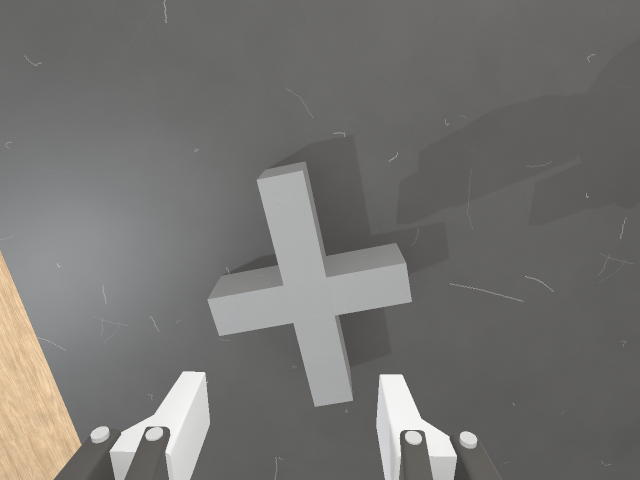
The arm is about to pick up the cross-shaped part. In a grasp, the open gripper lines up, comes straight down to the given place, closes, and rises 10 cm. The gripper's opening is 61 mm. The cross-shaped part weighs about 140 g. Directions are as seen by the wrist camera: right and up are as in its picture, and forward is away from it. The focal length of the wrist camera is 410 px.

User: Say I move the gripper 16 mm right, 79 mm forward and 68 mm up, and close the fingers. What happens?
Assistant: A finger hits the cross-shaped part on the way in.

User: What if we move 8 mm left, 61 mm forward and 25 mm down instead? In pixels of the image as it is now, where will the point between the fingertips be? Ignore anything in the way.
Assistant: [285, 403]

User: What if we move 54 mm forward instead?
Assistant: [300, 357]

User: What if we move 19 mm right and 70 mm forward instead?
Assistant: [337, 348]

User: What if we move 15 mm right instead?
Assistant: [335, 400]

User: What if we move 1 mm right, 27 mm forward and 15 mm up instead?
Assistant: [300, 339]

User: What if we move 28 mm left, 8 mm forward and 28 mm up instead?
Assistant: [219, 317]
